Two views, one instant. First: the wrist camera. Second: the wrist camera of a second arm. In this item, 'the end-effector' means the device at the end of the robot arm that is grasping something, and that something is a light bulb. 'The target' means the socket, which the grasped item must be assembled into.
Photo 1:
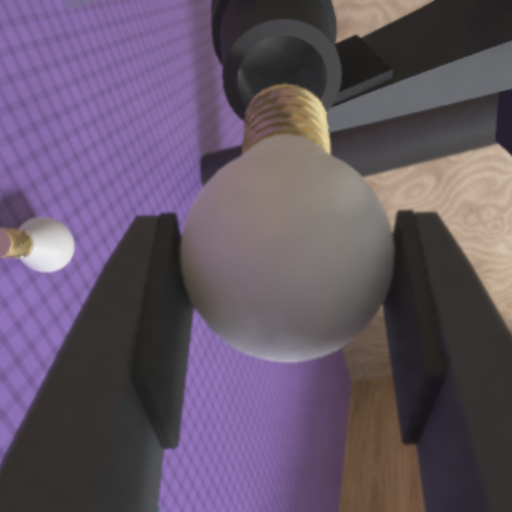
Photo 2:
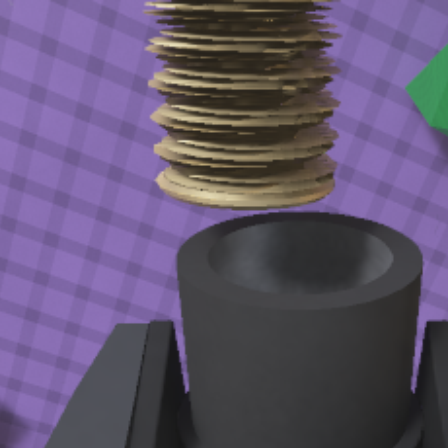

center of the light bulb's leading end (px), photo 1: (285, 121)
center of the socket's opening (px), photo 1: (282, 81)
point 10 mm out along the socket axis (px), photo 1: (288, 116)
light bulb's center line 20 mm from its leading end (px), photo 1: (286, 202)
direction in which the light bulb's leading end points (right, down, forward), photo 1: [-0.02, -0.81, 0.59]
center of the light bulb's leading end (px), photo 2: (247, 188)
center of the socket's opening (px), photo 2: (300, 254)
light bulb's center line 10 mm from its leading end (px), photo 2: (244, 41)
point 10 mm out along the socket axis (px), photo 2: (299, 122)
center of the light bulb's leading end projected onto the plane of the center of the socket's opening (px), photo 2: (250, 249)
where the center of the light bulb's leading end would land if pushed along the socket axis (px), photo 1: (282, 104)
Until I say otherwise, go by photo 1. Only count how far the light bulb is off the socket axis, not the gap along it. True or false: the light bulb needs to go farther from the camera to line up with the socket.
False
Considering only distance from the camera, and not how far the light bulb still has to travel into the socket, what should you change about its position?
Move it closer to the camera
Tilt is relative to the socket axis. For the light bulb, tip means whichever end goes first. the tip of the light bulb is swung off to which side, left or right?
right
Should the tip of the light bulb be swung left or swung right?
It should be swung left.
